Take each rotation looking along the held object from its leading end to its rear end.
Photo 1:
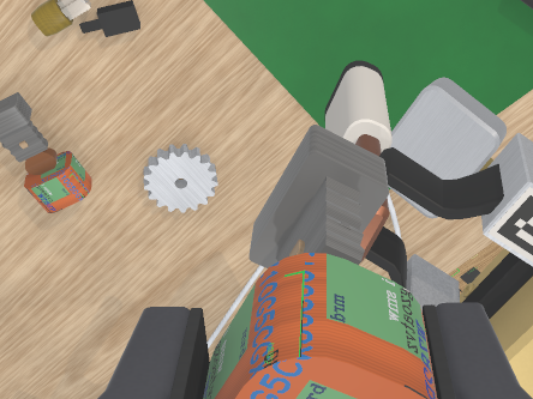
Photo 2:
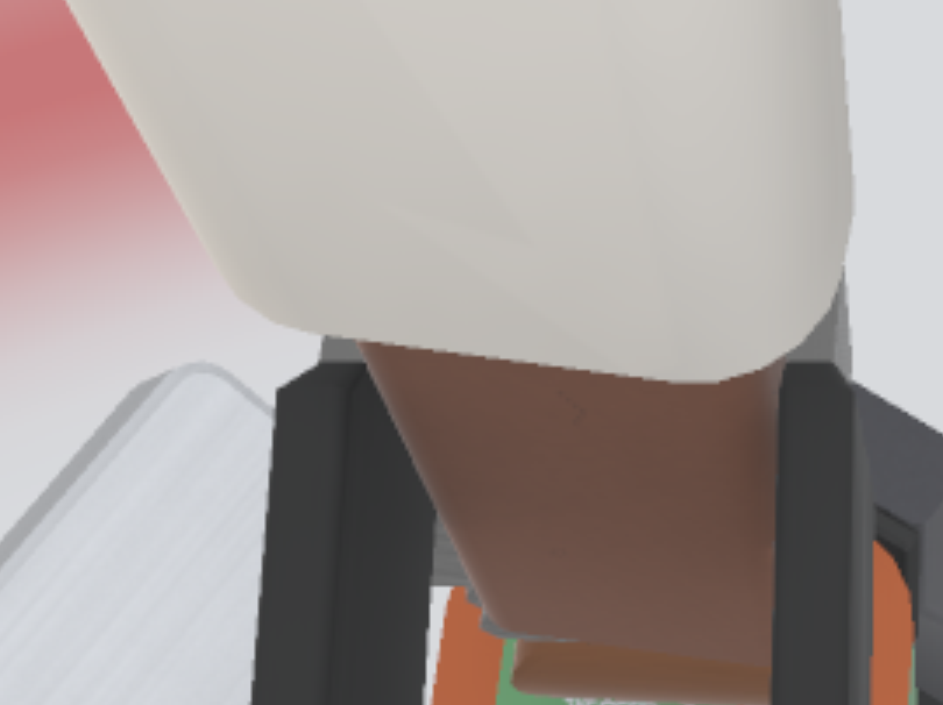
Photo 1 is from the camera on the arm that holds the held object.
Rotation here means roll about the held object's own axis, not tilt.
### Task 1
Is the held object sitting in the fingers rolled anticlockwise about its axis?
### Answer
Yes
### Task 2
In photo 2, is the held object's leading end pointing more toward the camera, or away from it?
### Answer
Toward
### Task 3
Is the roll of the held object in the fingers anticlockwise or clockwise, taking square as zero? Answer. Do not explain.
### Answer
Anticlockwise
